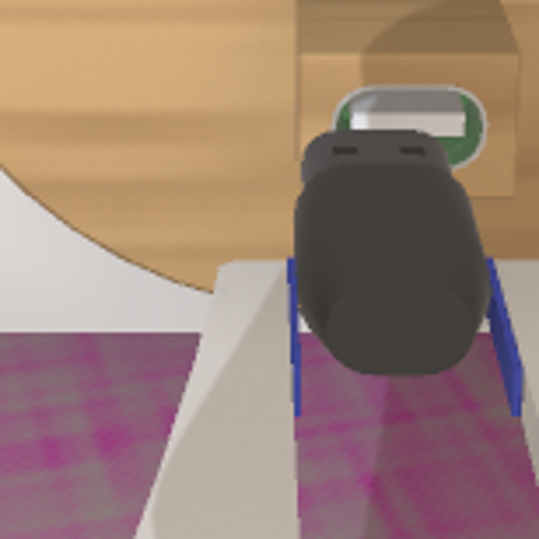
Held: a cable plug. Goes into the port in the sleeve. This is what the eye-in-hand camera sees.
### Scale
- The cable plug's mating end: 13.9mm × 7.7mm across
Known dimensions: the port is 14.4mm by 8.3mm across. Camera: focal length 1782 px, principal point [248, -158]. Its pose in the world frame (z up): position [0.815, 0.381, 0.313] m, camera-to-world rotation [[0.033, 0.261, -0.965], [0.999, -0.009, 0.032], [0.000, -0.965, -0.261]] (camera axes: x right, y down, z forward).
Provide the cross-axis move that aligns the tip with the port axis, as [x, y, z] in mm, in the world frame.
[0.1, 3.9, 0.5]
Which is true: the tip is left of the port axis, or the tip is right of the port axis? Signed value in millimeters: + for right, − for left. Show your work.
Tip at [374, 166], port at [409, 128]
Gap along the axis ≈ 7.6 mm
Pushed straight in, it lands at [369, 132]
Its miss has a component of 40.1 px left
Scale that way ≈ 10.13 px/mm
Offset = 40.1 / 10.13 = 4.0 mm
Final answer: -4.0
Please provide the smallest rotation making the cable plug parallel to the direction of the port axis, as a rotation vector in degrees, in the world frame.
[0, 0, 0]
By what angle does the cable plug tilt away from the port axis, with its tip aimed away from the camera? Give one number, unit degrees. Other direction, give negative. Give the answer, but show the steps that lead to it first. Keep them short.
If it were straight, the cable plug would be seen about 26° from end-on
It's seen about 26° from end-on
Its tail end leans 26 - 26 = 0°
Final answer: 0
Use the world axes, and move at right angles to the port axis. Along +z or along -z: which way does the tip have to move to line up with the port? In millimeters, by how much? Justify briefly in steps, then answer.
Move right ≈ 4.0 mm, along [0.03, 0.98, 0.19]
Move farther from the camera ≈ 0.3 mm, along [0.01, 0.19, -0.98]
z: 4.0 × 0.19 + 0.3 × -0.98 = 0.5 mm
Final answer: +z, 0.5 mm
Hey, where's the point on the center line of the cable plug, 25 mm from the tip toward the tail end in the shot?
[395, 300]
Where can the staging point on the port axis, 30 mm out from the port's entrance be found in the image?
[440, 279]
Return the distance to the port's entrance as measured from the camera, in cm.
17.9 cm
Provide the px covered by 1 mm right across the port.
10.1
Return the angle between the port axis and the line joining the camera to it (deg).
25 deg
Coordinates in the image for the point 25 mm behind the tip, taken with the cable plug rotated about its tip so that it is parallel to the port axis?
[395, 300]
